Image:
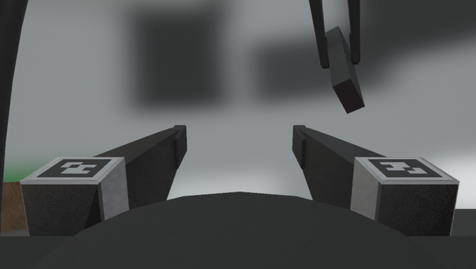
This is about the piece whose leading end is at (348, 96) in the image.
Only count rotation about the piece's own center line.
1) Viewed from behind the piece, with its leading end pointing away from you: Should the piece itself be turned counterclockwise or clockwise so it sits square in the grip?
counterclockwise
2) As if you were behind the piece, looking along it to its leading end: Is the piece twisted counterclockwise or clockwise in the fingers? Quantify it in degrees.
19° clockwise
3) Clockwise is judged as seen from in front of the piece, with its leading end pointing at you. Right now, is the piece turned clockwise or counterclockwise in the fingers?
counterclockwise
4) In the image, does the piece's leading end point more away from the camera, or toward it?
toward
